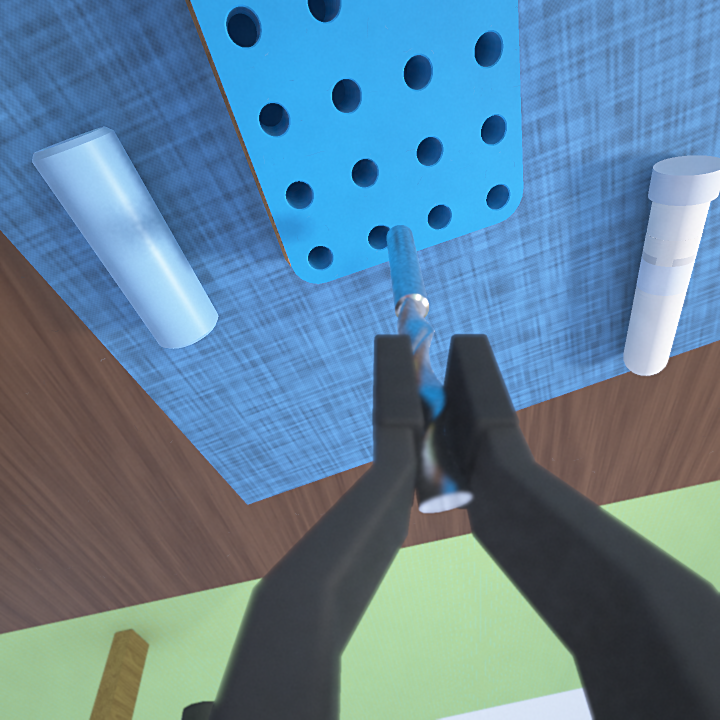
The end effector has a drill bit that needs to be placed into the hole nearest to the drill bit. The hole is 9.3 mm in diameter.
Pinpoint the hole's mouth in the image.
(380, 237)

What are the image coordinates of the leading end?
(399, 236)

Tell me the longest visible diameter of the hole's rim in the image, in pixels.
25 px

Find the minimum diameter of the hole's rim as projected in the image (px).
23 px

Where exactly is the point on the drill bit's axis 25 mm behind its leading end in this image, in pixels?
(405, 272)

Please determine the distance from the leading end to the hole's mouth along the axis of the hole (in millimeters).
19.0 mm

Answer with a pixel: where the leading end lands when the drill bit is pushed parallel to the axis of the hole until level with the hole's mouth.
(384, 219)

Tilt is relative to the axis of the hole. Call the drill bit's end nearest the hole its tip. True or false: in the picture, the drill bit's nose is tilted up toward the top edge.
True

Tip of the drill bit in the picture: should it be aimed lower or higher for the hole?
lower

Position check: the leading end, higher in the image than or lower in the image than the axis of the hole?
higher

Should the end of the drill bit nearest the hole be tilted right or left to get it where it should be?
left

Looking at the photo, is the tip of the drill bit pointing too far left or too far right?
It's pointing too far right.
